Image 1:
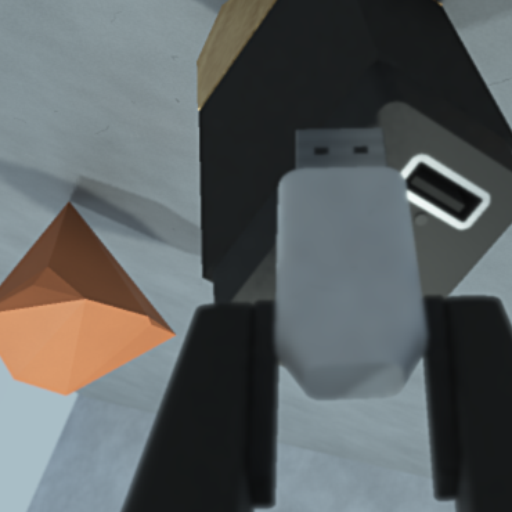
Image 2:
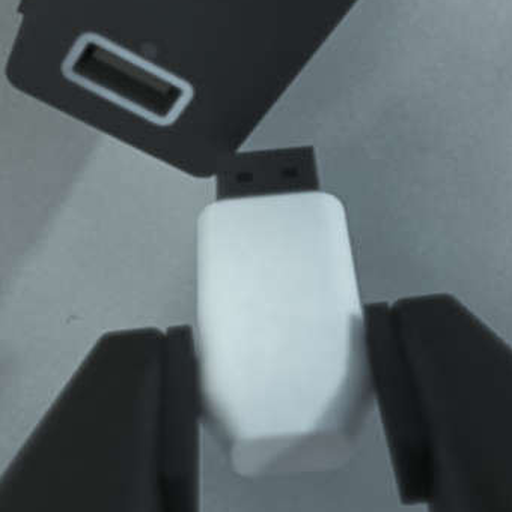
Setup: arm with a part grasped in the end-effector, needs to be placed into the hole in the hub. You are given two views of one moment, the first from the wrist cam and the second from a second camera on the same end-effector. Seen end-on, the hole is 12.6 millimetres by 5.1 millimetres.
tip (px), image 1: [340, 141]
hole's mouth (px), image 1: [442, 192]
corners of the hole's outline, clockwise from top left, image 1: [420, 159], [484, 199], [463, 223], [399, 185]
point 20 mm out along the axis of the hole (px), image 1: [471, 266]
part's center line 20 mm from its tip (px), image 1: [345, 228]
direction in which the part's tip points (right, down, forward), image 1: [-0.09, -0.63, 0.77]
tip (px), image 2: [266, 164]
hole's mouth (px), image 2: [127, 80]
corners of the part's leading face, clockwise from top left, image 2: [215, 153], [314, 144], [316, 175], [219, 184]
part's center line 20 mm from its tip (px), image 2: [275, 266]
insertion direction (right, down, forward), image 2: [0.01, -0.68, 0.73]
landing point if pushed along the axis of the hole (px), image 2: [267, 149]
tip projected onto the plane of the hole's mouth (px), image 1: [337, 132]

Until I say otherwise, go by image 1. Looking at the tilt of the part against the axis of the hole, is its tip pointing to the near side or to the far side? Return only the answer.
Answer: near side

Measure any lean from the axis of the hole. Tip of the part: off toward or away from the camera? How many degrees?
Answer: Toward, 3°

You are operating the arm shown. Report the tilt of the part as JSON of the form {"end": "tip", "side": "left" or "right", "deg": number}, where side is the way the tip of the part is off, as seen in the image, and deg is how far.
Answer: {"end": "tip", "side": "right", "deg": 6}

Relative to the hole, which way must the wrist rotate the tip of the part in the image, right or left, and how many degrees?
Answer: Left, 6 degrees

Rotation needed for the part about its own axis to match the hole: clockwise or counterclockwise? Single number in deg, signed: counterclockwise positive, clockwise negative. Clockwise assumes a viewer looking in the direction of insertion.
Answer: -37

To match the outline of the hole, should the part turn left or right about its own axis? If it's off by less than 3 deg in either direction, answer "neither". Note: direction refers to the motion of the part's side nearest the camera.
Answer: right

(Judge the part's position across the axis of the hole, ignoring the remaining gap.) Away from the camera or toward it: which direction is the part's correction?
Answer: Away from the camera.

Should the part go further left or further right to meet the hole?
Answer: right

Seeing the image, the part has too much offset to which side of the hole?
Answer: The left
